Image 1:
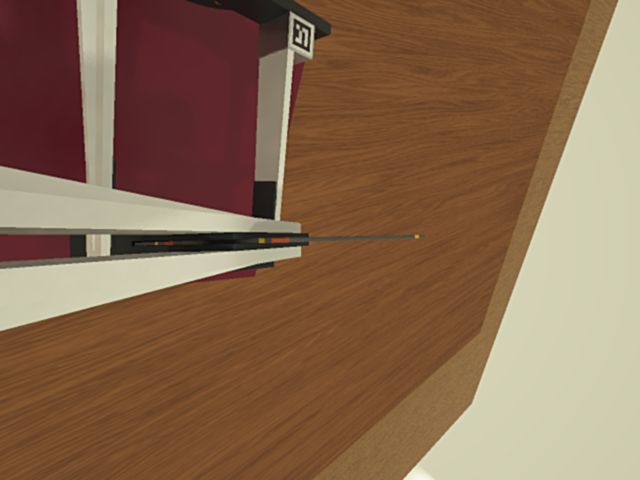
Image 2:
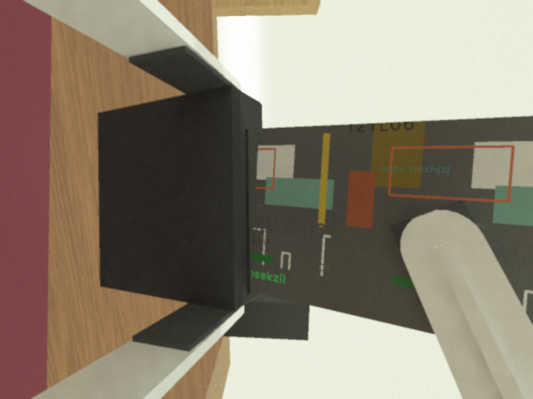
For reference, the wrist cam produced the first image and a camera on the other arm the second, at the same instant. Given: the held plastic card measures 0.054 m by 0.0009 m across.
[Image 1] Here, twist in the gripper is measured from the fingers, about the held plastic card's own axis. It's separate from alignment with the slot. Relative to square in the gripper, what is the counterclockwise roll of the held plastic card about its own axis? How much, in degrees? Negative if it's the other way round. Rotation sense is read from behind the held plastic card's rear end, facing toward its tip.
0
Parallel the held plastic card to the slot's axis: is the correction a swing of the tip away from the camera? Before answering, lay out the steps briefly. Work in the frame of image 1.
If it were straight, the held plastic card would be seen about 29° from end-on
It's seen about 25° from end-on
Its rear end leans 29 - 25 = 4° towards the camera, so its tip points away from the camera
Answer: No
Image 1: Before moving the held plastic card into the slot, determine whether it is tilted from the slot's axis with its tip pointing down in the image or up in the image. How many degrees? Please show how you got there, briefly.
Tip at (205, 242)
50 mm back along its center line: (276, 240)
If it were straight, that would be at (285, 240)
The difference has a component of 0.6 px up in the image
At about 3.16 px/mm, that's 0.6 / 3.16 = 0.2 mm
Its rear end leans asin(0.2 / 50) = 0° that way
Answer: 0°
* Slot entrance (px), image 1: (201, 241)
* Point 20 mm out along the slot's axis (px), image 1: (227, 241)
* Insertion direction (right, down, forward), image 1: [-0.73, 0.02, 0.68]
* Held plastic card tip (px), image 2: (254, 210)
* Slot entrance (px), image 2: (247, 211)
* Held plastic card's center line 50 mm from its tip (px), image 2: (426, 226)
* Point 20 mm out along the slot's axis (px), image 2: (304, 212)
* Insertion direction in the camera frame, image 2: [-0.90, 0.01, 0.44]
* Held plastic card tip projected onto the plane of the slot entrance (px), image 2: (247, 210)
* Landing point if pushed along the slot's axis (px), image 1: (201, 242)
